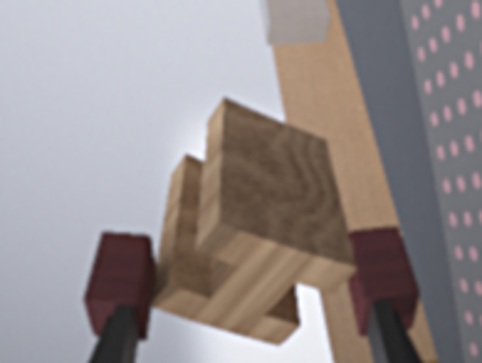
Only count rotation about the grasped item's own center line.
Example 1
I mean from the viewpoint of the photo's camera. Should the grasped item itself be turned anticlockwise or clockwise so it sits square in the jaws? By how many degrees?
30 degrees anticlockwise
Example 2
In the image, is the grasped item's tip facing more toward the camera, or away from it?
away
